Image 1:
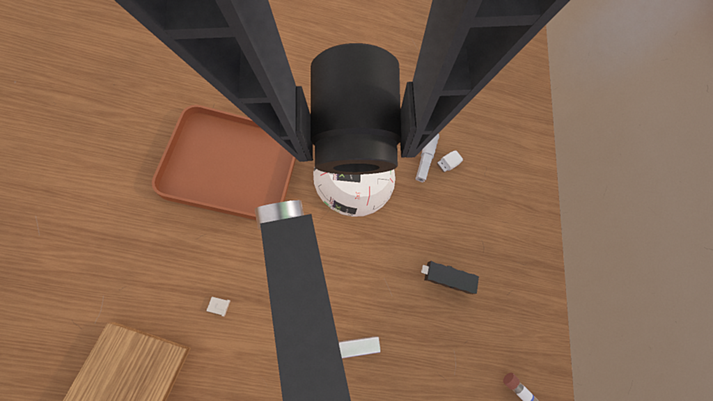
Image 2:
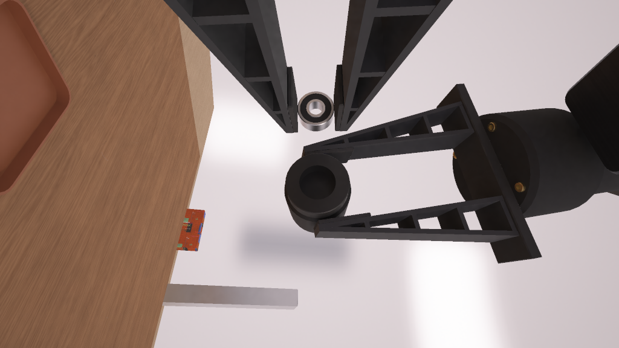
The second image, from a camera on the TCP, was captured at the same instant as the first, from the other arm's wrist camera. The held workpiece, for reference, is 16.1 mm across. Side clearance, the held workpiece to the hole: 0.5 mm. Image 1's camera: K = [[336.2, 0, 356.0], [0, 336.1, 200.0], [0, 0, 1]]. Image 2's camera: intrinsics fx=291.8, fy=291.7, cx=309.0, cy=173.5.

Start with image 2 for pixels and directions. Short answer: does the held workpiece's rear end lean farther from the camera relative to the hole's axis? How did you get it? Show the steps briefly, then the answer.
If it were straight, the held workpiece would be seen about 34° from end-on
It's seen about 23° from end-on
Its rear end leans 34 - 23 = 11° closer to the camera, so its leading end points farther from the camera
Final answer: no
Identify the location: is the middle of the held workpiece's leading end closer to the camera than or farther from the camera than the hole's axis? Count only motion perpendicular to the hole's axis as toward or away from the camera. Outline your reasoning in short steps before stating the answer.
Image 2: leading end at (315, 114), hole at (317, 182)
Image 1: leading end at (278, 204), hole at (356, 168)
Let g be the gap along the axis, d the offset away from image 2's camera, and s the offset to the right in image 2
s ≈ -0.2 mm
In image 2 it looks 30.8 mm out along the axis: 0.35 g + 0.94 d = 30.8
In image 1 it looks 12.4 mm out along the axis: 0.98 g - 0.03 d - 0.18 s = 12.4
Solving: g = 13.5 mm, d = 27.8 mm
Final answer: farther
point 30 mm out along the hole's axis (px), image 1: (357, 250)
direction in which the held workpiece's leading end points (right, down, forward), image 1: [-0.19, -0.98, 0.05]
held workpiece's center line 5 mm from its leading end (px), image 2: (315, 110)
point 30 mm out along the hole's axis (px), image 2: (317, 153)
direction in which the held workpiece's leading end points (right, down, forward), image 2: [0.03, 0.21, 0.98]
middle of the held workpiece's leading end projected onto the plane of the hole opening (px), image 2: (316, 130)
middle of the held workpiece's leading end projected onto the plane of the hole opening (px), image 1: (278, 166)
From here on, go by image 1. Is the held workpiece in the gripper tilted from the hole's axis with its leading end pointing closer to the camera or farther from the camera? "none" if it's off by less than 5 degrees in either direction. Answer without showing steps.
none
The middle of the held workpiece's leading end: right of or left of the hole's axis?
left
